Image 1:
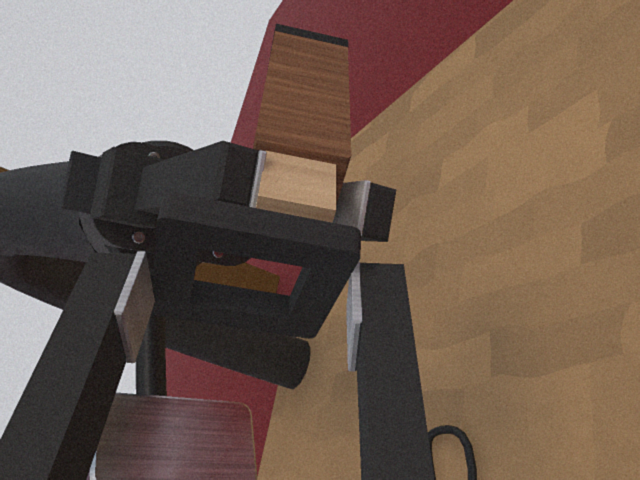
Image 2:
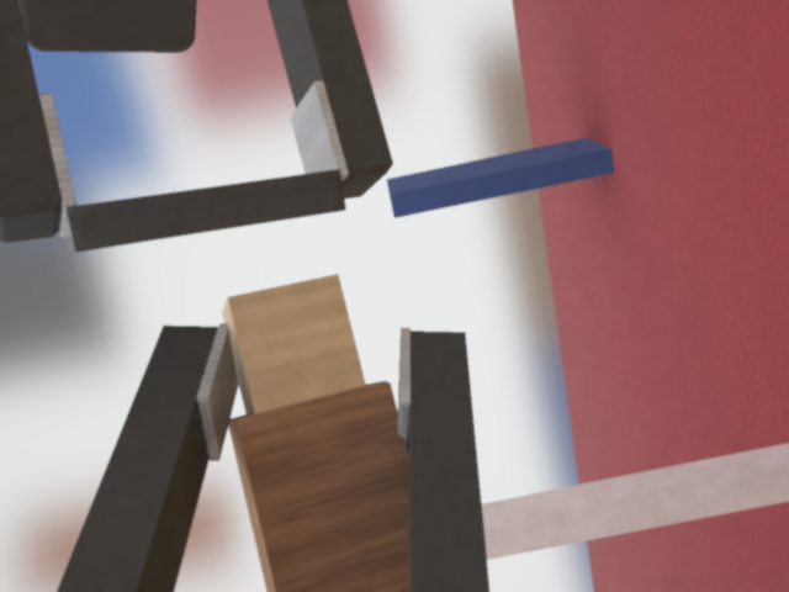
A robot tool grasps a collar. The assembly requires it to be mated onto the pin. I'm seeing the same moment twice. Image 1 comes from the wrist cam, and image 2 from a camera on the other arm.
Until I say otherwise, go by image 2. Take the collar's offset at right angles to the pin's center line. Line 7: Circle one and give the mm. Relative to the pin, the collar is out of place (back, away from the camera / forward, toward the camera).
Forward, toward the camera, 1 mm

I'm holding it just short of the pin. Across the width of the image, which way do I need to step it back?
To the right.

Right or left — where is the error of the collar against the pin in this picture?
Left

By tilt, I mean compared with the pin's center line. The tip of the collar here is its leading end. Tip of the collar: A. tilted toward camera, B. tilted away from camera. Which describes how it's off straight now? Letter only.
B

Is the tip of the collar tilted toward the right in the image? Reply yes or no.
no

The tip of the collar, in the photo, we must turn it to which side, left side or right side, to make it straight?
right
